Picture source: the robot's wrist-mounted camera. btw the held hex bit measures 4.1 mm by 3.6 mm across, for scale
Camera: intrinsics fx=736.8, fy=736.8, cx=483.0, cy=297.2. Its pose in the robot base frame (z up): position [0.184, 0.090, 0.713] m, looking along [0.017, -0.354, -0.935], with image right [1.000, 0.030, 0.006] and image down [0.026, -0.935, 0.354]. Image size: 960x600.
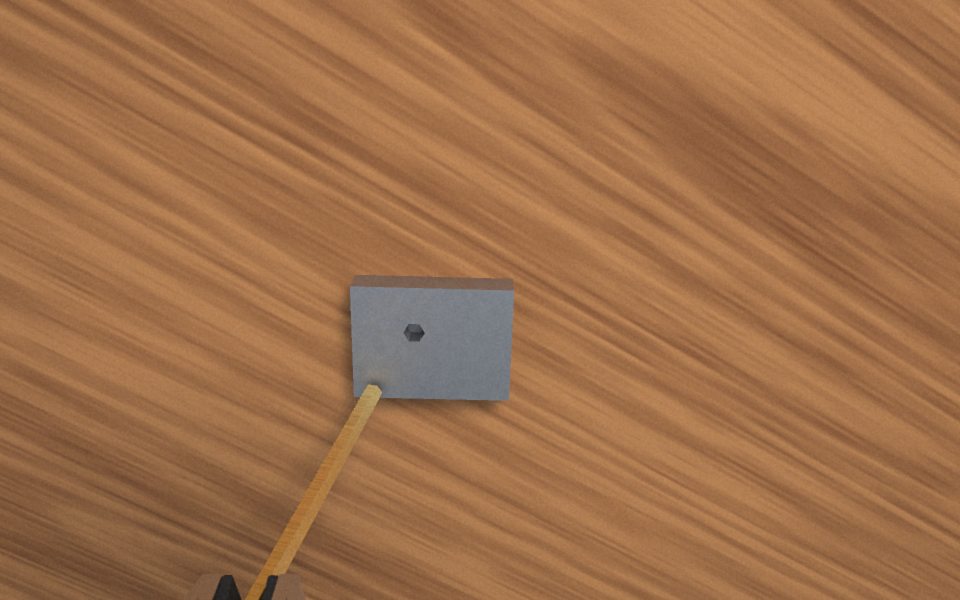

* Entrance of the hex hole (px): (414, 332)
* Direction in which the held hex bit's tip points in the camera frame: [0.21, -0.50, 0.84]
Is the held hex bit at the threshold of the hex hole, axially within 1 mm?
Yes
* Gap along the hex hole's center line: 0.6 mm
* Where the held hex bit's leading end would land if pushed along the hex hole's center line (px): (374, 389)
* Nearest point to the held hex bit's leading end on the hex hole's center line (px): (413, 334)
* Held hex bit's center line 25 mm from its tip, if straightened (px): (355, 454)
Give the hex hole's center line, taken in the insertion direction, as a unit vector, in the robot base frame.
[0.00, 0.00, -1.00]
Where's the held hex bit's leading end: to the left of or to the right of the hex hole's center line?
Left
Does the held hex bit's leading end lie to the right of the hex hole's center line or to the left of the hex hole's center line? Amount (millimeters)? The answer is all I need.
5.4 mm left
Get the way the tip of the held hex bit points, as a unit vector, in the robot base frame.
[0.21, 0.18, -0.96]
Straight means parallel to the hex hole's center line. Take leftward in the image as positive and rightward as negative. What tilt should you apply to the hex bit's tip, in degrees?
10°
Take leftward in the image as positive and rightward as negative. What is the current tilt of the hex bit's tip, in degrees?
-10°
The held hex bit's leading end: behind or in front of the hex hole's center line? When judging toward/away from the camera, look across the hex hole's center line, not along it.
Behind
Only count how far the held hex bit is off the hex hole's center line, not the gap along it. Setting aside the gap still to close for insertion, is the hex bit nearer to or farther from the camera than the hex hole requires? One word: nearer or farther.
farther
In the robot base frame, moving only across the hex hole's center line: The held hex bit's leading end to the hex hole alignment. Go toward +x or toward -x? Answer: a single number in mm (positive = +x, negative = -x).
8.8
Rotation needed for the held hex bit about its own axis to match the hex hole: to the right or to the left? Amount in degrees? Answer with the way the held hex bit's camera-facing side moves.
1° right
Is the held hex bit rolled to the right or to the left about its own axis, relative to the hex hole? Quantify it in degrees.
1° left
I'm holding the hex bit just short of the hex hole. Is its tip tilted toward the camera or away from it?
Toward the camera.
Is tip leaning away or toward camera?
toward
